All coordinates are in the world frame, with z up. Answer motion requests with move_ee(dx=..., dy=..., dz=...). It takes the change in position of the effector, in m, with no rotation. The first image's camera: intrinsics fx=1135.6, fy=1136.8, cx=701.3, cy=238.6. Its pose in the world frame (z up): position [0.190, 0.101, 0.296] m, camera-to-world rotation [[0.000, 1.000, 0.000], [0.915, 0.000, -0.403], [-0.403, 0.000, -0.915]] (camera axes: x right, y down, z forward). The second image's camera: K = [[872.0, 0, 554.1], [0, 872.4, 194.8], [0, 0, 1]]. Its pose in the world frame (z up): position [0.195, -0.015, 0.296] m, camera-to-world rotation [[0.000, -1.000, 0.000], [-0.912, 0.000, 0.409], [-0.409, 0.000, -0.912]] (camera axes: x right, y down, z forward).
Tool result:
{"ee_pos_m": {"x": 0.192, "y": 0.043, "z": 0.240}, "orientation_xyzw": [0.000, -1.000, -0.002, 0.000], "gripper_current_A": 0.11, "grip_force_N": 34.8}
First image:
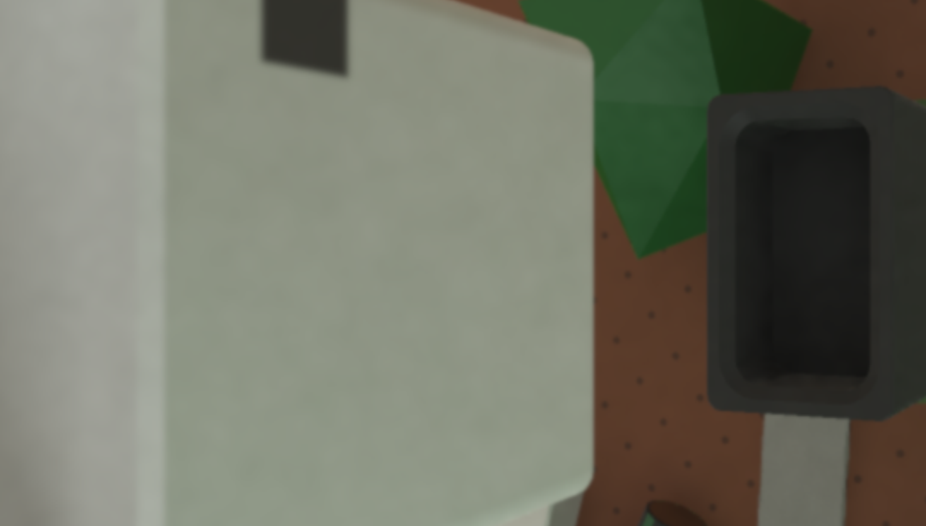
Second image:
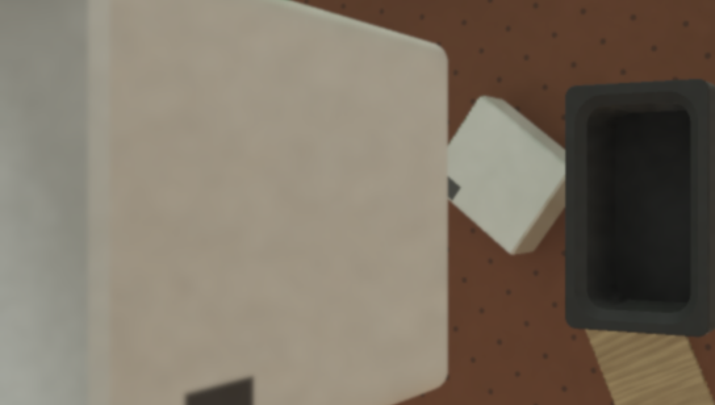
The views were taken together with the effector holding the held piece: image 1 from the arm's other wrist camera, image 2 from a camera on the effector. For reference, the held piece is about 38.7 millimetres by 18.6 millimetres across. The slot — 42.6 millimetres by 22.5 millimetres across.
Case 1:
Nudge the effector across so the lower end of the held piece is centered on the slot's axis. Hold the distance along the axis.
move_ee(dx=0.000, dy=-0.002, dz=0.000)

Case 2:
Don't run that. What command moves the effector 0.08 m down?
move_ee(dx=0.000, dy=0.000, dz=-0.080)
